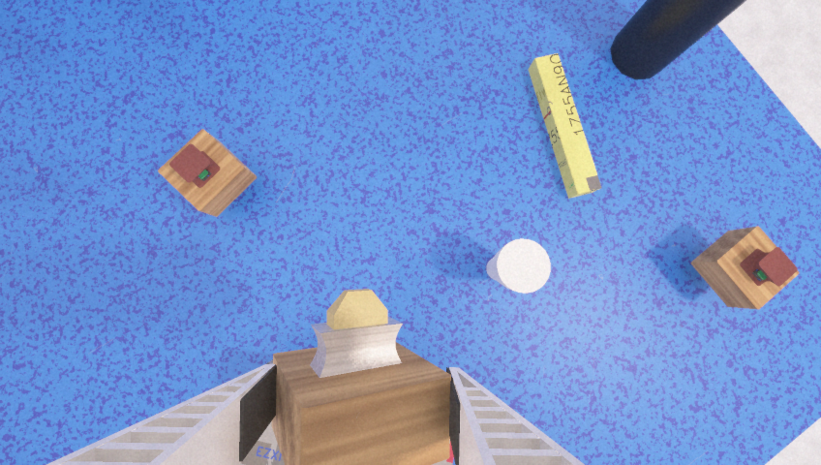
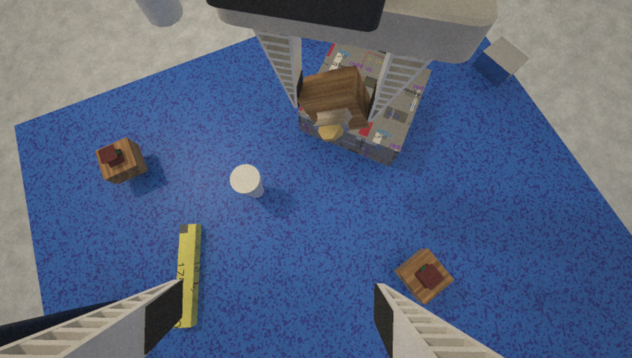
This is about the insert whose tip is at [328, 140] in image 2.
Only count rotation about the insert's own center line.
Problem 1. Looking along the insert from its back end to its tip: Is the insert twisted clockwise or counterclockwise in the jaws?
Clockwise

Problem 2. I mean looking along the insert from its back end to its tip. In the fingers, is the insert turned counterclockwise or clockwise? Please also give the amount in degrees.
Clockwise, 29 degrees
